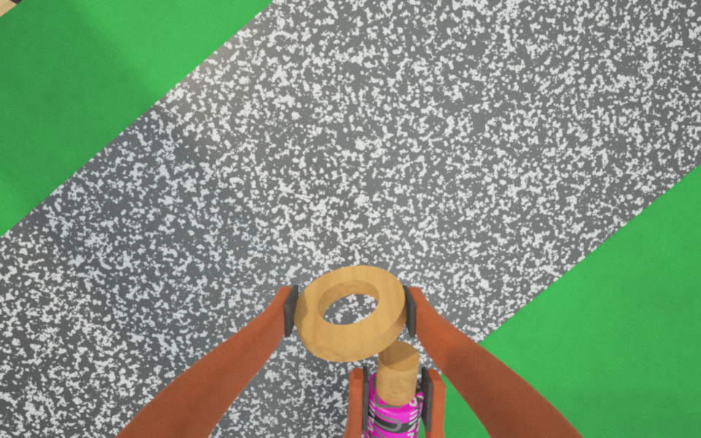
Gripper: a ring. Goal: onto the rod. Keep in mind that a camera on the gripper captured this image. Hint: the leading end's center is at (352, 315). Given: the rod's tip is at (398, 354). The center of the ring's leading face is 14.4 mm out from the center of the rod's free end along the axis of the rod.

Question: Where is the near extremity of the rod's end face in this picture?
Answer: (399, 371)
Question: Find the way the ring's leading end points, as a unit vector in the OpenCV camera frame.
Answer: [0.20, 0.86, 0.47]
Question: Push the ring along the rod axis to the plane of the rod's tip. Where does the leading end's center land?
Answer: (351, 346)
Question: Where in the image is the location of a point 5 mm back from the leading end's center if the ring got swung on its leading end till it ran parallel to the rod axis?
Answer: (352, 303)
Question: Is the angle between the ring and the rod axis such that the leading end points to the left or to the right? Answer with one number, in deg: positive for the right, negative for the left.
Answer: 13
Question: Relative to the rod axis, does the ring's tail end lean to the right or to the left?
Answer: Left
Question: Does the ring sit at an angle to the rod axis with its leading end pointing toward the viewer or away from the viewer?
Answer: Away
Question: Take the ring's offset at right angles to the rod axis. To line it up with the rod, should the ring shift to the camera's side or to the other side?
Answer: the camera's side
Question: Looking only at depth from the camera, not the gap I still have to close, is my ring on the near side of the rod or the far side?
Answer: It's on the far side.
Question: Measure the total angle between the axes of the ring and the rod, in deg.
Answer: 15°
